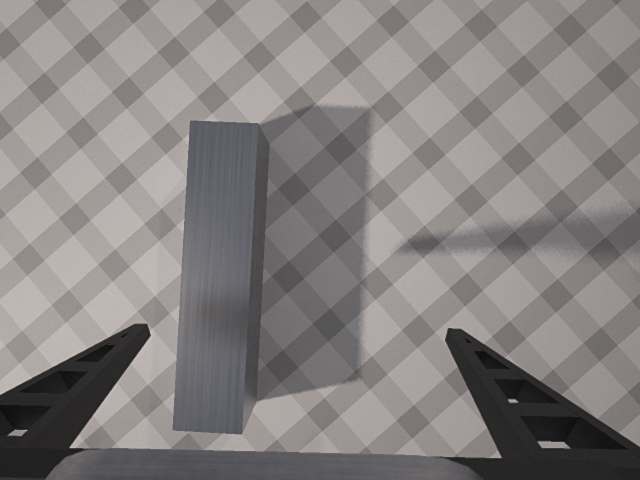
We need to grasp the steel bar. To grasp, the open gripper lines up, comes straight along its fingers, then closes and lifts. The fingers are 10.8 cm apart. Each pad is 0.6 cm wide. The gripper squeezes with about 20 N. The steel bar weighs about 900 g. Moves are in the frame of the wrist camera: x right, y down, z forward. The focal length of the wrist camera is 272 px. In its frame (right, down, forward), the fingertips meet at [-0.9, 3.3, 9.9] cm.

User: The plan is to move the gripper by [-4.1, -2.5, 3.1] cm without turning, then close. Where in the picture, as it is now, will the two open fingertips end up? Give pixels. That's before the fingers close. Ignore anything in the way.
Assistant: [104, 256] and [329, 258]

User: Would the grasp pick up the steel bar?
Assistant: Yes

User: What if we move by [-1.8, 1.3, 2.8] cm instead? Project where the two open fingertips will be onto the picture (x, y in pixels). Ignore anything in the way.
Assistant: [149, 337] and [380, 341]
